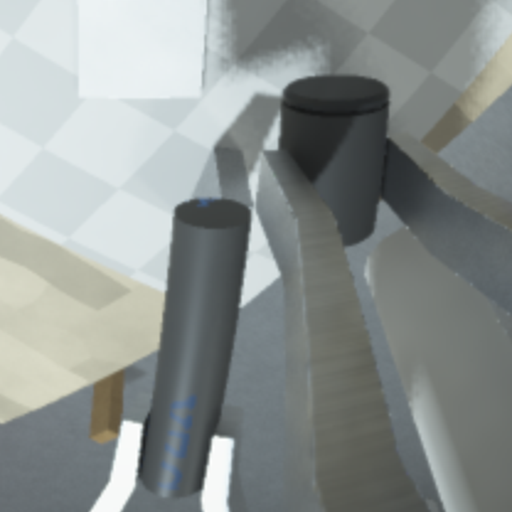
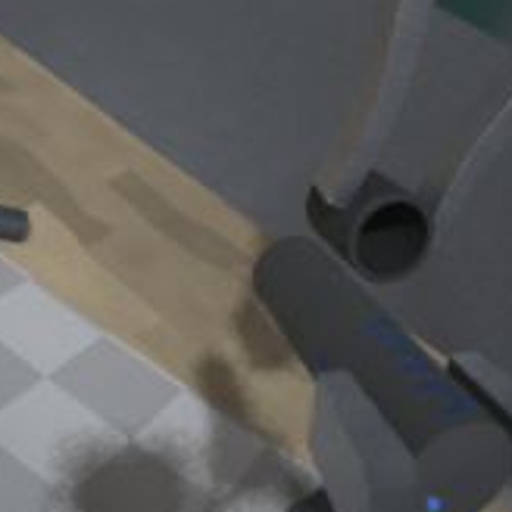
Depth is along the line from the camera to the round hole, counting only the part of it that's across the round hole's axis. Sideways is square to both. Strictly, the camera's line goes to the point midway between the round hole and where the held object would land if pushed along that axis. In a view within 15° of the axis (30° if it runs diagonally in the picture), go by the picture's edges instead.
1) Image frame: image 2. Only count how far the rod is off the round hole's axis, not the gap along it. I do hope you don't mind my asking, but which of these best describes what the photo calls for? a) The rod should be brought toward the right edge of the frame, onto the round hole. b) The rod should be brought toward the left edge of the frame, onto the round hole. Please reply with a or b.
a
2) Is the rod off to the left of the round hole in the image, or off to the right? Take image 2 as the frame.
It's off to the left.
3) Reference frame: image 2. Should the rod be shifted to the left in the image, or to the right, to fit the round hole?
It should be shifted to the right.
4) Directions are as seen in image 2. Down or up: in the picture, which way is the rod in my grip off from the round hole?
down
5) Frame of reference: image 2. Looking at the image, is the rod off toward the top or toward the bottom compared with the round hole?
It's off toward the bottom of the image.
